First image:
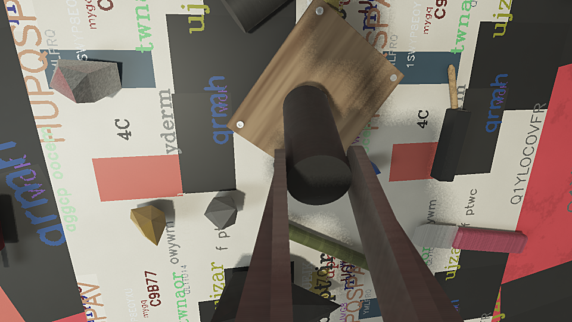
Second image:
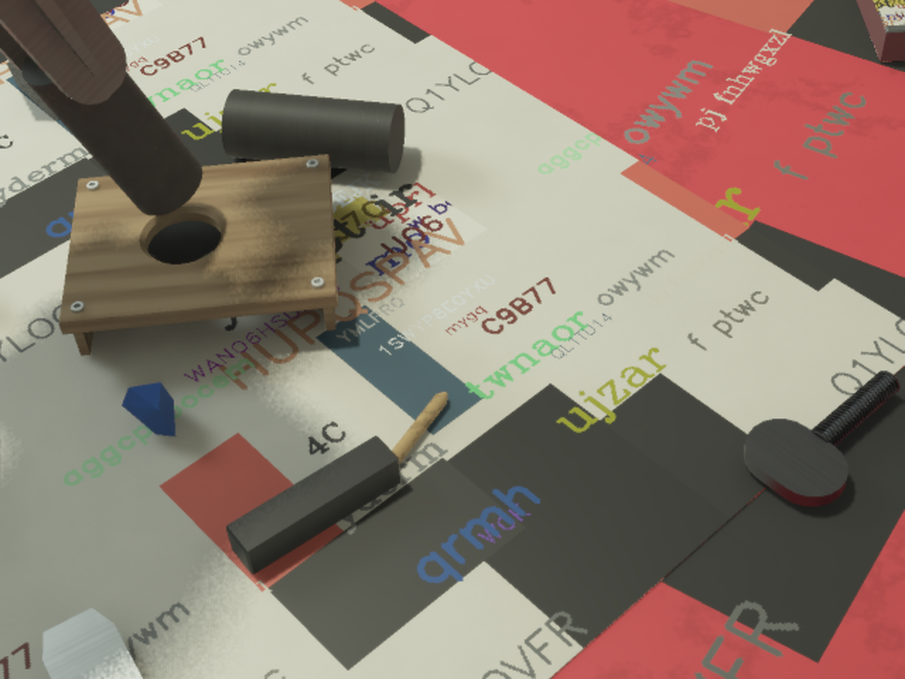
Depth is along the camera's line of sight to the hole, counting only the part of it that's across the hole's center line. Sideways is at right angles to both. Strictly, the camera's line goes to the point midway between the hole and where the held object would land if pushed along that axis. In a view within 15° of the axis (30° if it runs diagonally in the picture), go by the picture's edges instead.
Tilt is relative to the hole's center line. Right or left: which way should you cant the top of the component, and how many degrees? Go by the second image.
Right, 20 degrees
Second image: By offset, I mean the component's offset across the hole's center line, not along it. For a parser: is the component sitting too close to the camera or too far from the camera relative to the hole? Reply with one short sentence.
It is too far from the camera.
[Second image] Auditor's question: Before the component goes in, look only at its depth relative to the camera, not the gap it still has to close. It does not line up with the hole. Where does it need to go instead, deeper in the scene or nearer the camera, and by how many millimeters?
Nearer the camera, 7.3 mm
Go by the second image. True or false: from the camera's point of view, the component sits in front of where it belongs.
False
